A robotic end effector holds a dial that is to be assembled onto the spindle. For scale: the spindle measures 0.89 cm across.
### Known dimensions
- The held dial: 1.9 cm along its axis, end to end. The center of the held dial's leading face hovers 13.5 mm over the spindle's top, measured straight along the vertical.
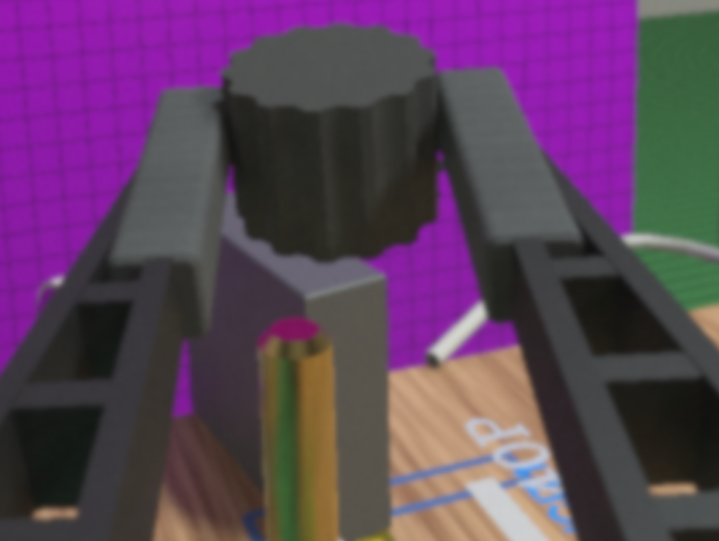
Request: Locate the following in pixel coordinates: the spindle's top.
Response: (294, 329)
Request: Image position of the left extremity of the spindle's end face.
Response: (269, 329)
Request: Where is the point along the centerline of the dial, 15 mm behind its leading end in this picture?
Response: (330, 93)
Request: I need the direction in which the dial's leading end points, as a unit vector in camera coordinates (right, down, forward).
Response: [0.09, 0.93, 0.37]
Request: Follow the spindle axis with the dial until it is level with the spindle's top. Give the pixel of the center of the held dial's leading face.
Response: (340, 306)
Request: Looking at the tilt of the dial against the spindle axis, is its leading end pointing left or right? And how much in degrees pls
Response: Right, 2.2°
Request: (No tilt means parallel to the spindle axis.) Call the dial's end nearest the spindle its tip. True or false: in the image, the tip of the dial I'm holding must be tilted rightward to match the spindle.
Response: False
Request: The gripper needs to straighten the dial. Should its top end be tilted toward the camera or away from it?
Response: away
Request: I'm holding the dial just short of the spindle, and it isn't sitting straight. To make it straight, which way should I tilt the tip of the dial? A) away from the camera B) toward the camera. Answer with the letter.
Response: B
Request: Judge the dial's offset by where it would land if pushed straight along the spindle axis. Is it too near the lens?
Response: No
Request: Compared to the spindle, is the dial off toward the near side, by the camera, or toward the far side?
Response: Toward the far side, 5.7 mm.
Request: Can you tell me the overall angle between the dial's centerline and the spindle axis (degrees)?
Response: 12.0°
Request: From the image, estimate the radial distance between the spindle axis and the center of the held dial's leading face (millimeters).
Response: 8.1 mm
